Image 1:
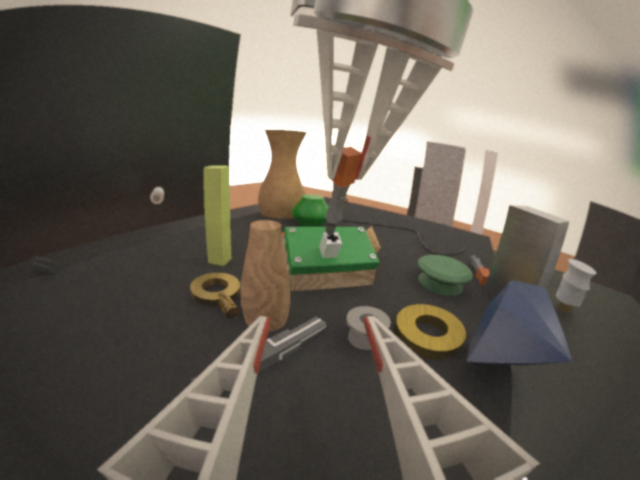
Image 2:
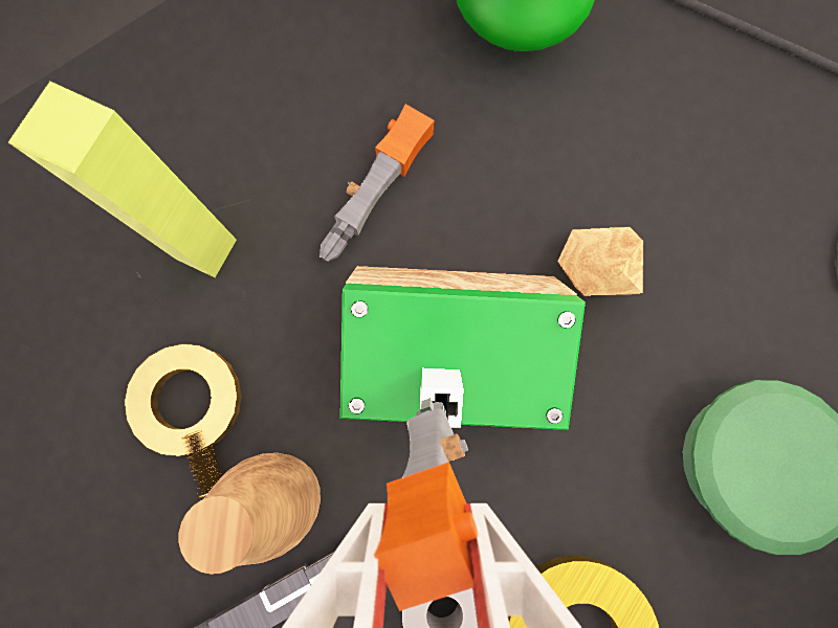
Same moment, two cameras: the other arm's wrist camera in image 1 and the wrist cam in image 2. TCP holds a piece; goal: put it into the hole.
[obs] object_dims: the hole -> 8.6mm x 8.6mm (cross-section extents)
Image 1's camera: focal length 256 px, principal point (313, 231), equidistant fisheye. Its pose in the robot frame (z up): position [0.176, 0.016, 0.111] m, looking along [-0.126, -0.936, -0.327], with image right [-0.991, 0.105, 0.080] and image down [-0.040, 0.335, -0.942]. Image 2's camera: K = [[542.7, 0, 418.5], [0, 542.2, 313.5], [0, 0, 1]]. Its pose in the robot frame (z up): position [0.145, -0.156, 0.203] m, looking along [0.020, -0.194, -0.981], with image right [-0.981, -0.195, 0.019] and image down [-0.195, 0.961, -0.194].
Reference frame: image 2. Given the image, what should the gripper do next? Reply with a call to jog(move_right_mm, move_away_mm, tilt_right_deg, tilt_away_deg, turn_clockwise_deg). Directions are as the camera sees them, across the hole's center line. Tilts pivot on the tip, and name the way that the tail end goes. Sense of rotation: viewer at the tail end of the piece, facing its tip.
jog(2.8, 2.1, 2, 2, 25)
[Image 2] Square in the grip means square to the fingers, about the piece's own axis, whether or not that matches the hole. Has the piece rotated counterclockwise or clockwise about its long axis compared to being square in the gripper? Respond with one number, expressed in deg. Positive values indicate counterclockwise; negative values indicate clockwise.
21.8
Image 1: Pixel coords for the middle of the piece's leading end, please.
(329, 233)
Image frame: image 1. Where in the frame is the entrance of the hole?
(332, 237)
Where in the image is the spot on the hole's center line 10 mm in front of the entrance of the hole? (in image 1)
(336, 228)
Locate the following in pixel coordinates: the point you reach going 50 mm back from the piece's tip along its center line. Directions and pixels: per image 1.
(343, 176)
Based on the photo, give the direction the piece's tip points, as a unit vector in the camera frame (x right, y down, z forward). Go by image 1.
[-0.14, 0.72, 0.68]
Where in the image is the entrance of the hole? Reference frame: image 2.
(441, 408)
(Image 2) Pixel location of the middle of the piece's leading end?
(431, 405)
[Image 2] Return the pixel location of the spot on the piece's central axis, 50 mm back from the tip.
(427, 506)
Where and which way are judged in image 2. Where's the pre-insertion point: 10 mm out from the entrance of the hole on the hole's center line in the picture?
(442, 424)
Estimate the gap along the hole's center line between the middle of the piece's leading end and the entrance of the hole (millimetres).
2.5 mm
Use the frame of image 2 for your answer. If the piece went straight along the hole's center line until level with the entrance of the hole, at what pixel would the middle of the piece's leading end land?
(431, 402)
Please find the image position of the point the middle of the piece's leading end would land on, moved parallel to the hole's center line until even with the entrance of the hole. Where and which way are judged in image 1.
(328, 236)
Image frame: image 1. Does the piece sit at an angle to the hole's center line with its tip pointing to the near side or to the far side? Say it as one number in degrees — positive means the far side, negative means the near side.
-0.6
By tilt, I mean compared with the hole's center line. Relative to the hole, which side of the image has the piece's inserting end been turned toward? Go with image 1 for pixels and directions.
Right
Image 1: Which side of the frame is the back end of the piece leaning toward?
Left
